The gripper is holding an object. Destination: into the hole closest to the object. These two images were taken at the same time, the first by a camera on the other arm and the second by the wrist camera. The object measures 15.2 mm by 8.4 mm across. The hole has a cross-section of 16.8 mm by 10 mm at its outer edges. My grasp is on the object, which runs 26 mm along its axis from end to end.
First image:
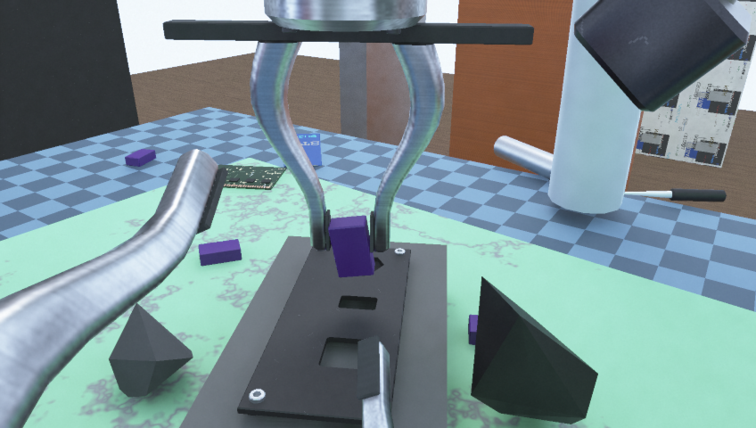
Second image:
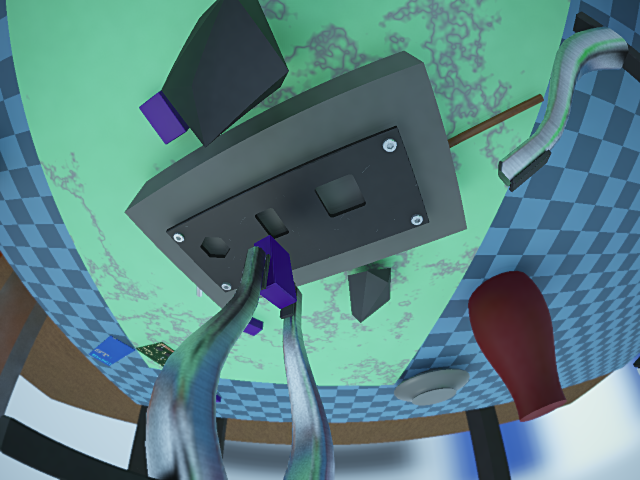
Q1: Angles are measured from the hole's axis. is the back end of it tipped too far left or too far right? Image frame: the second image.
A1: right
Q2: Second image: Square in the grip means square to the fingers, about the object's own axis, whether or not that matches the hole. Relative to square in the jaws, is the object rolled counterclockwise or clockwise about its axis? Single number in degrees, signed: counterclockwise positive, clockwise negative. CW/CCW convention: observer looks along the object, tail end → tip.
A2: 0
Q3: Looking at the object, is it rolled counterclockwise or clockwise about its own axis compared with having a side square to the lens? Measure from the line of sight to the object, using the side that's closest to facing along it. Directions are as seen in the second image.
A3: Counterclockwise
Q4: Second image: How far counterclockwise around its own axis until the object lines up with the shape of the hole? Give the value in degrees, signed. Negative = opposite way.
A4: -3
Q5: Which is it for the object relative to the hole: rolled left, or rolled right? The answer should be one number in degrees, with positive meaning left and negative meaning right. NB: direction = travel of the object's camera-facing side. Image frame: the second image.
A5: 3
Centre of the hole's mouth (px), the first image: x=358, y=302
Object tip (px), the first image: x=357, y=271
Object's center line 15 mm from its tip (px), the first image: x=351, y=242
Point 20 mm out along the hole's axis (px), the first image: x=357, y=263
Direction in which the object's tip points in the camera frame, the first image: [0.14, 0.84, 0.52]
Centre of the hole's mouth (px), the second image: x=272, y=224
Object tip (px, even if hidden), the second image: x=271, y=248
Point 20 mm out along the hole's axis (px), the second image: x=267, y=254
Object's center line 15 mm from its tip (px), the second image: x=275, y=275
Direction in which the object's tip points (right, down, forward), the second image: [-0.18, -0.70, 0.69]
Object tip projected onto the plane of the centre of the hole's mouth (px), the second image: x=275, y=222
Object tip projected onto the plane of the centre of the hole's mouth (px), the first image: x=357, y=305
